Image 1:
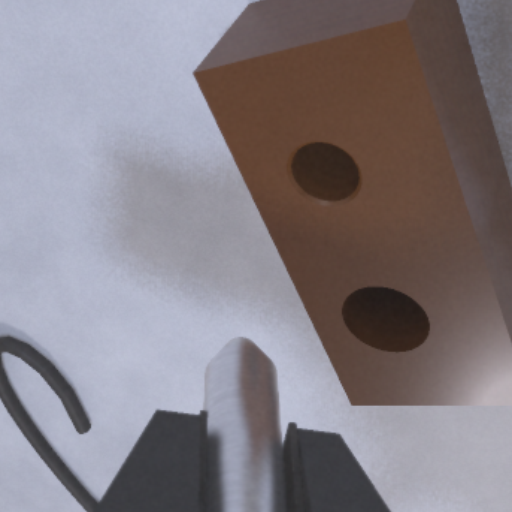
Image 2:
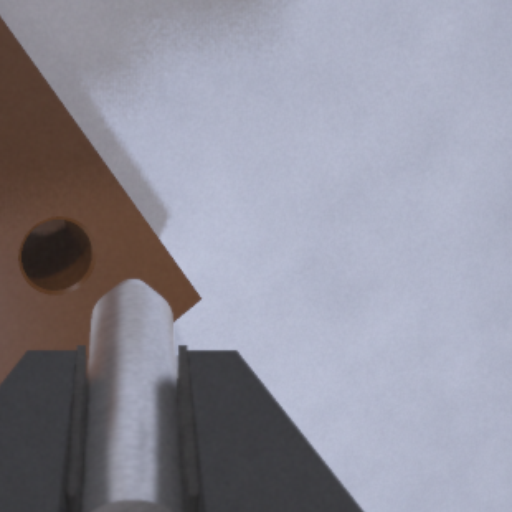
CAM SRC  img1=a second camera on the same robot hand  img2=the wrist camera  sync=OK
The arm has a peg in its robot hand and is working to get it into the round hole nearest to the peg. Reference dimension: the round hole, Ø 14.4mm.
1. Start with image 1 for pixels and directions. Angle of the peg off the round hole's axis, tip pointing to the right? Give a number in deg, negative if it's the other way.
-16.3
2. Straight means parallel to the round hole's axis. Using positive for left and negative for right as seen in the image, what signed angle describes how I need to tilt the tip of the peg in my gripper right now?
-16.3°
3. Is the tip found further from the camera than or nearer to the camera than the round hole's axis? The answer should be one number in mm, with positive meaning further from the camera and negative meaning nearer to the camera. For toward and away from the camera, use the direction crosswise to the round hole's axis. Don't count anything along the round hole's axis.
5.7
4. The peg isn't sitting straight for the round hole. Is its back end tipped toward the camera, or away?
Toward
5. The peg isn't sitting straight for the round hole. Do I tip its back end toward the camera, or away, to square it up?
Away
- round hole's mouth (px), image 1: (323, 174)
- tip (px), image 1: (240, 350)
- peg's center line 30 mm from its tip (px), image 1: (242, 480)
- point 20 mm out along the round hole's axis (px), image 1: (293, 234)
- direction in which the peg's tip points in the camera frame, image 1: [0.00, -0.50, 0.86]
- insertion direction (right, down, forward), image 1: [0.36, -0.62, 0.70]
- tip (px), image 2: (132, 294)
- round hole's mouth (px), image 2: (58, 256)
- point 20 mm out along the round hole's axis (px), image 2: (86, 284)
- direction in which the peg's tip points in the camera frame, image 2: [0.00, -0.60, 0.80]
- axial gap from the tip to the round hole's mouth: 45.4 mm
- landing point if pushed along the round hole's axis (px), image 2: (56, 227)
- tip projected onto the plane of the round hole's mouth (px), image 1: (317, 195)
